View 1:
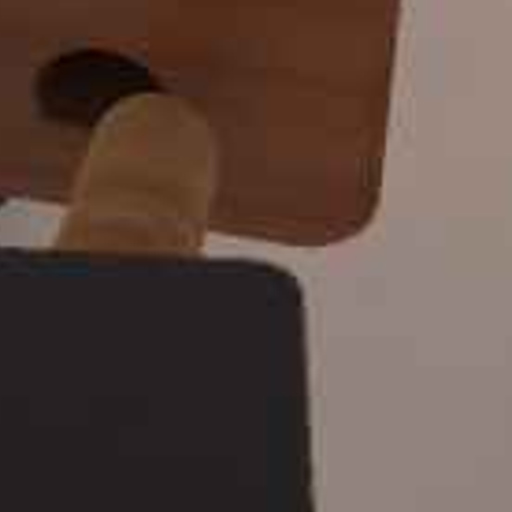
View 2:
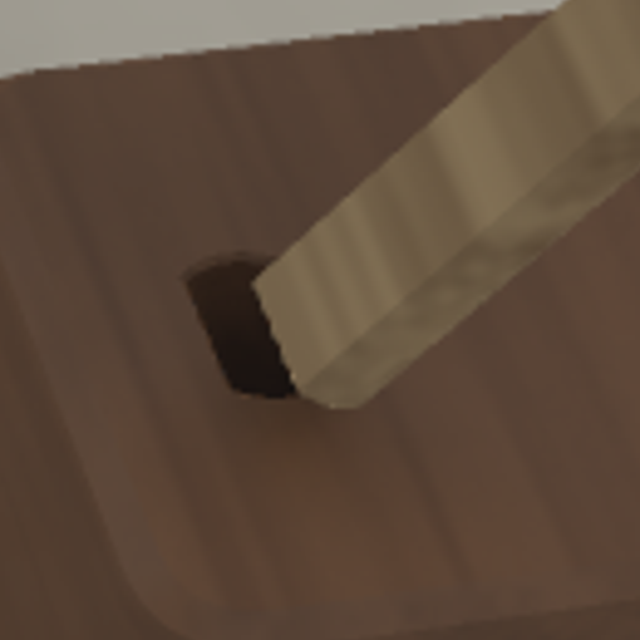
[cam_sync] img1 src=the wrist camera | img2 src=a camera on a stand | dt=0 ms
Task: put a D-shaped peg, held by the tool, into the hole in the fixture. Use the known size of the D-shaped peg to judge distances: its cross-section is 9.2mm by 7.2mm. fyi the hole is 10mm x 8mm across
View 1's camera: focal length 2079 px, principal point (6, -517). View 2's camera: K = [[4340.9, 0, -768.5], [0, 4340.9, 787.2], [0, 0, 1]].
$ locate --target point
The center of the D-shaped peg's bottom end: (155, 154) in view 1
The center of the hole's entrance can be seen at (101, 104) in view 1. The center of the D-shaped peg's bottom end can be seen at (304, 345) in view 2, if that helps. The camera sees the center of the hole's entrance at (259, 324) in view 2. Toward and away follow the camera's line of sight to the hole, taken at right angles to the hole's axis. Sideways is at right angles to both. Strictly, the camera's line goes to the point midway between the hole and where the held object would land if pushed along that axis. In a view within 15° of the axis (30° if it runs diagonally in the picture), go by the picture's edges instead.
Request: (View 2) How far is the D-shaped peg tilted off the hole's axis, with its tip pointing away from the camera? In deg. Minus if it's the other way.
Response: -14
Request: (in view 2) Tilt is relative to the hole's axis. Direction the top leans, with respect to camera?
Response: Away from the camera.
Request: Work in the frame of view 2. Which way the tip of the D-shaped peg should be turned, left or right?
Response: It should be turned to the right.
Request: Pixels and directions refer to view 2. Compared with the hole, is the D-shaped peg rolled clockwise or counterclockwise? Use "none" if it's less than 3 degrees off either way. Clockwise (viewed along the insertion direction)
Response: none
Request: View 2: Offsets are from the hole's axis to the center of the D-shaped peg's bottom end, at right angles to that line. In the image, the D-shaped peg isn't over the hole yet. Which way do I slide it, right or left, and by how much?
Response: Left, 2.8 mm
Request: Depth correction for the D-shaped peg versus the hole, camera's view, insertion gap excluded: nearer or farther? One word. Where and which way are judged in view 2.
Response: farther
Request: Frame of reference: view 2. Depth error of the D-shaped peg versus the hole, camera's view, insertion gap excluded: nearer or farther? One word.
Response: nearer
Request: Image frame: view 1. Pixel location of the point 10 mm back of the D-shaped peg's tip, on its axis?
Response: (140, 207)
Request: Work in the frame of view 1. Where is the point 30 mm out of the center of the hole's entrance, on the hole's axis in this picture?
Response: (10, 452)
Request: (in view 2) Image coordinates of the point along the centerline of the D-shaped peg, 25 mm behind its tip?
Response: (626, 63)
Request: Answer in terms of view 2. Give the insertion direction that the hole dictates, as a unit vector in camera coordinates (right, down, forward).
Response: [-0.07, 0.54, 0.84]
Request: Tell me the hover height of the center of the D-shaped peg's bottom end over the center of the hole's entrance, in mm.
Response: 3.9 mm
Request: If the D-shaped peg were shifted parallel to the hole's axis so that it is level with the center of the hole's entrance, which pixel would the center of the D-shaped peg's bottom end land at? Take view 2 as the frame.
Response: (285, 388)
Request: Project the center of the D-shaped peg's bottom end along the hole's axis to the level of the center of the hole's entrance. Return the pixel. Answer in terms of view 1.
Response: (163, 116)
